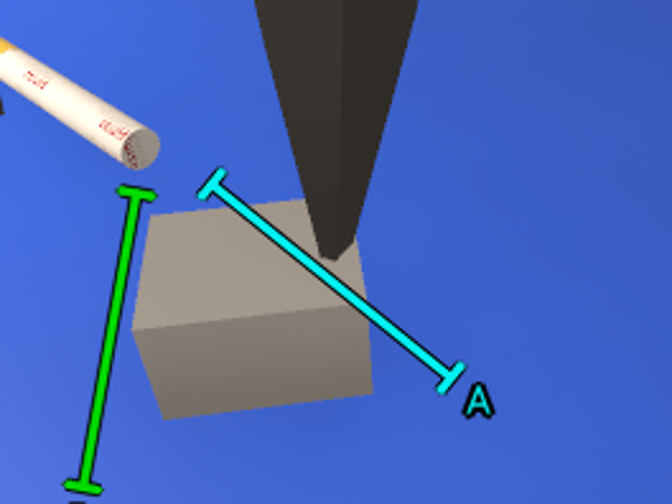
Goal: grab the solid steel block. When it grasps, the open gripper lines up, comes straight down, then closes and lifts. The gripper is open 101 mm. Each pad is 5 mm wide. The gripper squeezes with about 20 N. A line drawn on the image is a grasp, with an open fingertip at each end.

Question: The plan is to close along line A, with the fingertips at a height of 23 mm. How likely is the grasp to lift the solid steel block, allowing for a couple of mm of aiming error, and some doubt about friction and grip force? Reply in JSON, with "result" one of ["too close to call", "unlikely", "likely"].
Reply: {"result": "unlikely"}
